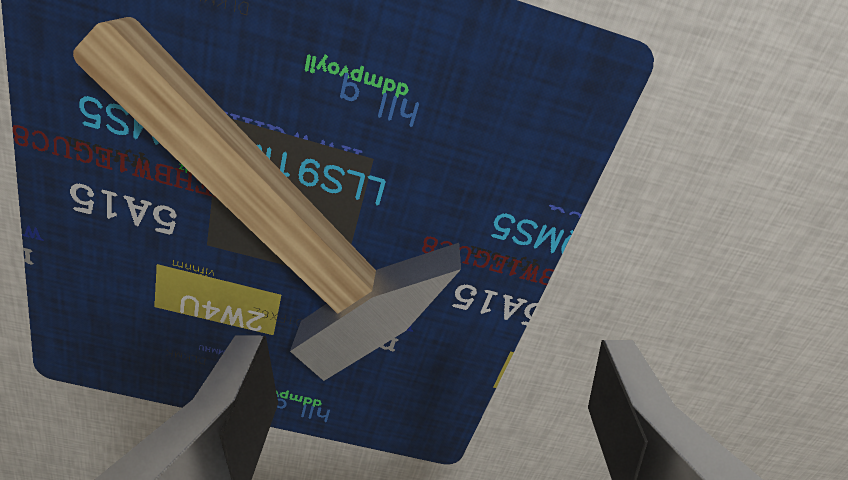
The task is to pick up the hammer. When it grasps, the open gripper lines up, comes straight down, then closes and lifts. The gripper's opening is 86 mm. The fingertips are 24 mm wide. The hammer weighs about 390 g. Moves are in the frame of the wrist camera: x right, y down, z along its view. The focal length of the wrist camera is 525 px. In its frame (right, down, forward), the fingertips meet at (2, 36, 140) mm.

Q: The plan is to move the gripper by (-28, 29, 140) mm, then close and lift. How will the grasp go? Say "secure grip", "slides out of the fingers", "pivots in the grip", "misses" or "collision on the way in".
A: slides out of the fingers
